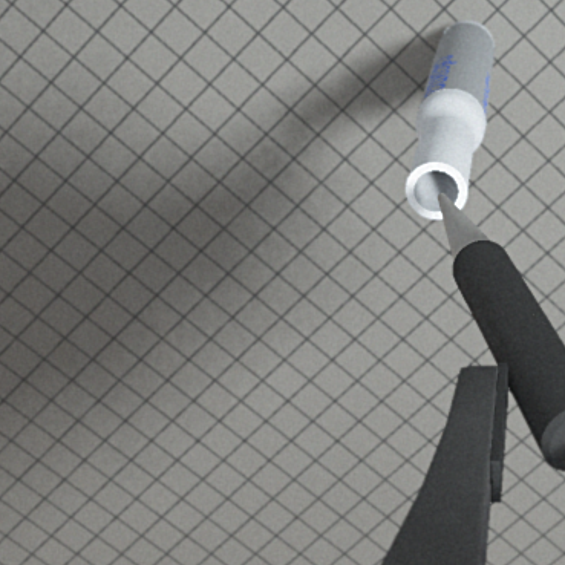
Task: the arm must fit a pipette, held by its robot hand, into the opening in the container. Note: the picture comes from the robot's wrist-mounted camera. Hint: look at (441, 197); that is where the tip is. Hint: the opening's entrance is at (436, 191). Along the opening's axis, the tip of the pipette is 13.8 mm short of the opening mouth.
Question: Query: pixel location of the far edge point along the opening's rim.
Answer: (432, 211)
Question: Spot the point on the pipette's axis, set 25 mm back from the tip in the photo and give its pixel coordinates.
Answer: (468, 245)
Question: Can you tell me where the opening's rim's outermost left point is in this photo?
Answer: (414, 186)
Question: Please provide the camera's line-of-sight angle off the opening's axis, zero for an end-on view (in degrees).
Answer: 21.7 degrees
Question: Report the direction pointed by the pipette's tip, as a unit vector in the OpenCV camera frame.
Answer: [-0.30, -0.37, 0.88]
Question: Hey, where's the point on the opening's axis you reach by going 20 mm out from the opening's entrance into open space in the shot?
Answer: (429, 225)
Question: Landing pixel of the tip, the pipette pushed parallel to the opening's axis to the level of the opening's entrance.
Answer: (446, 174)
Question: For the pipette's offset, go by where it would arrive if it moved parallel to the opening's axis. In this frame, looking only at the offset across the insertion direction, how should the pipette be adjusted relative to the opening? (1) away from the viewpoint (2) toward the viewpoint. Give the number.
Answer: 1
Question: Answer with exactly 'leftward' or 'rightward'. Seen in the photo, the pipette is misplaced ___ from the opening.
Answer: rightward
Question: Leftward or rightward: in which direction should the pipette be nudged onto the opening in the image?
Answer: Leftward
